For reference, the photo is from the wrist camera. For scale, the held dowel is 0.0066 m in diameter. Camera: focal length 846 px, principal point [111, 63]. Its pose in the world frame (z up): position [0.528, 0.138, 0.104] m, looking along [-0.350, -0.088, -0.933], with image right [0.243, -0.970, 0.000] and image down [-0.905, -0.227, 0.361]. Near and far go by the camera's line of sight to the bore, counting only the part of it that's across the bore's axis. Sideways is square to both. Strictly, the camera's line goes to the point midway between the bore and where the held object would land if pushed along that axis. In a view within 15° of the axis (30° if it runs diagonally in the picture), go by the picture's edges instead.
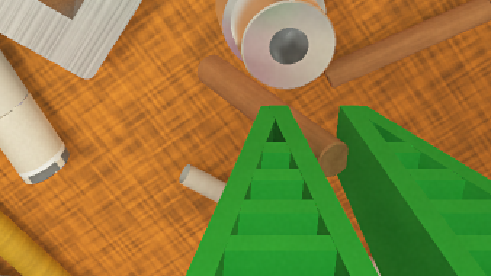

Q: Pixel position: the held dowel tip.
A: [210, 68]

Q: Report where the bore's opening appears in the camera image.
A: [288, 46]

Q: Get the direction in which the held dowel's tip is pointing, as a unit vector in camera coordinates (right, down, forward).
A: [-0.38, -0.35, 0.86]

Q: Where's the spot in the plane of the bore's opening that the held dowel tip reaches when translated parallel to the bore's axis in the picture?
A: [206, 55]

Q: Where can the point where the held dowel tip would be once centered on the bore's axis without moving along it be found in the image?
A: [296, 59]

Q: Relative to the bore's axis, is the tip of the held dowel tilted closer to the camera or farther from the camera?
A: Closer

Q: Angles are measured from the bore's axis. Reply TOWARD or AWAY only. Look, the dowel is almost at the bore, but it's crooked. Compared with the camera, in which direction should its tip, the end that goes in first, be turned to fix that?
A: AWAY

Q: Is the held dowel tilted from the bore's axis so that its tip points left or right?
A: Left

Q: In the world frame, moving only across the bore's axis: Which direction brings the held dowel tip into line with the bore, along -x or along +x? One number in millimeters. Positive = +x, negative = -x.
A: 6.5

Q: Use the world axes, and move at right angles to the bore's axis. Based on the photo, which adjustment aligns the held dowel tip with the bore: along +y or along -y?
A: -y

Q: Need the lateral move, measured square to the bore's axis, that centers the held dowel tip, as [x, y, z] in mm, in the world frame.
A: [6.5, -17.0, 0.0]

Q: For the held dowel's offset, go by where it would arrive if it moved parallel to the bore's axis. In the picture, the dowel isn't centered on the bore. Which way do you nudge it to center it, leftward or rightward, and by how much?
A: Rightward, 17.3 mm

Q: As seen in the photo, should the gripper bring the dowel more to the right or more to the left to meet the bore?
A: It should bring it more to the right.

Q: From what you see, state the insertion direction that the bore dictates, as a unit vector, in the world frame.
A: [0.00, 0.00, -1.00]
